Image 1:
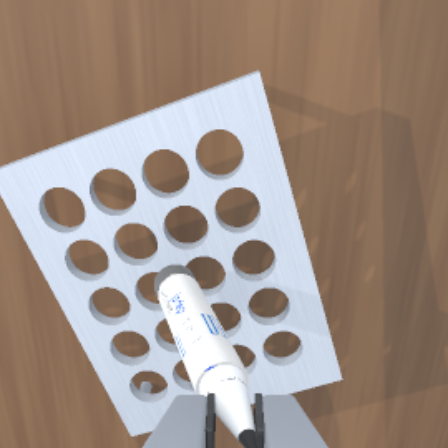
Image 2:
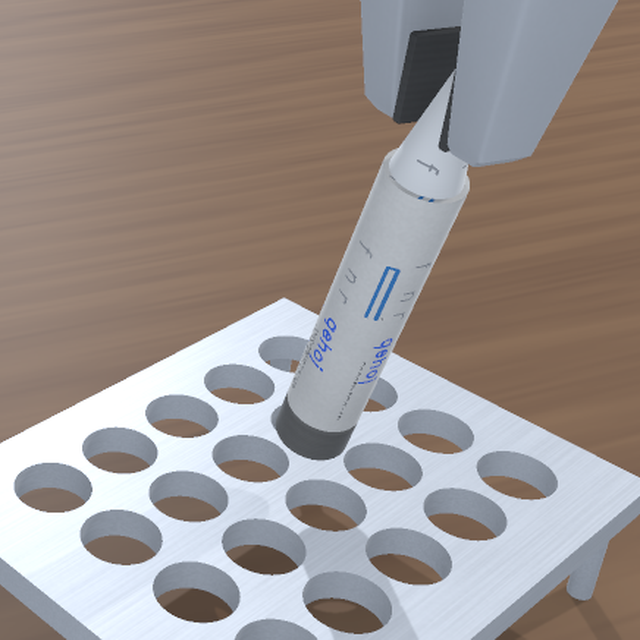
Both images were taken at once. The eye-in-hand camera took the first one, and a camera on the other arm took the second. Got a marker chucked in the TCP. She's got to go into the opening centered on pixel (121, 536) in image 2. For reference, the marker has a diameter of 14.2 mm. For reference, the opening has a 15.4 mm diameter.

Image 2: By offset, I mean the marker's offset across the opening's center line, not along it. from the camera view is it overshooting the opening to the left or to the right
to the right

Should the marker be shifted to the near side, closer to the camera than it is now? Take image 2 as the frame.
Yes

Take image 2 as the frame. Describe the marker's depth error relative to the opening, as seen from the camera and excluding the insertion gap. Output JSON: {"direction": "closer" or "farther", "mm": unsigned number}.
{"direction": "farther", "mm": 28.1}

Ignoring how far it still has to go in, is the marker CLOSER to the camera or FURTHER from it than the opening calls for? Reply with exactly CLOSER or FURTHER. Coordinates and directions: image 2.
FURTHER

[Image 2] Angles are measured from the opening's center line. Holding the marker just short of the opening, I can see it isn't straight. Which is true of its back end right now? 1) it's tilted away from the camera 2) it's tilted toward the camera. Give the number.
2

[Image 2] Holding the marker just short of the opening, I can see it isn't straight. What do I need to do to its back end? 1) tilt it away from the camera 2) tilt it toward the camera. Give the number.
1

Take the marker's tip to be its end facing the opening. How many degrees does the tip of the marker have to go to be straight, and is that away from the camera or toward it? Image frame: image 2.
12°, toward the camera

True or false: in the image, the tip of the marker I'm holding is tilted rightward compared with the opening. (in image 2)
False

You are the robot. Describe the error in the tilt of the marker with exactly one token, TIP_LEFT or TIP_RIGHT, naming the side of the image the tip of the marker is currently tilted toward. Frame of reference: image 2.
TIP_LEFT

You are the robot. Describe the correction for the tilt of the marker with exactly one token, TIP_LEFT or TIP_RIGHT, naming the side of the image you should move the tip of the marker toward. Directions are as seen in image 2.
TIP_RIGHT
